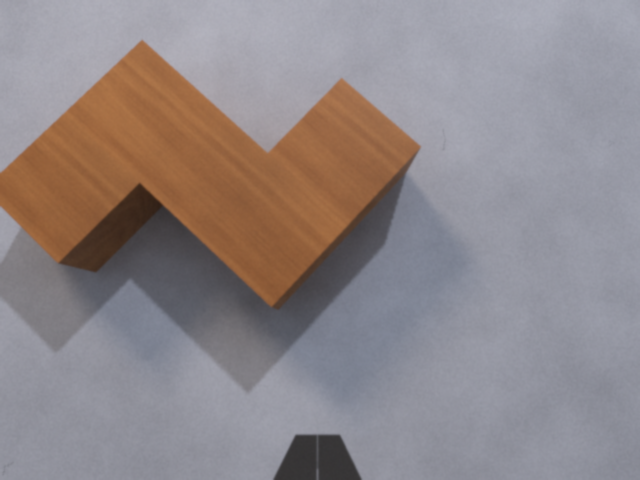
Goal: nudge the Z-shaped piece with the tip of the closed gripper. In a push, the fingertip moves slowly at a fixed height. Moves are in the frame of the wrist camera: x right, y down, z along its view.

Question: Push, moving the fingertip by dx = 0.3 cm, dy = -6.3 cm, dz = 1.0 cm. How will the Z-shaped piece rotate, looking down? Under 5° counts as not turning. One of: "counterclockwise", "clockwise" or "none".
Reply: counterclockwise

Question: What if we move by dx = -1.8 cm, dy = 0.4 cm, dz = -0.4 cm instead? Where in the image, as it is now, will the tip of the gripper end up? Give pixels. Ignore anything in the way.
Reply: (248, 463)
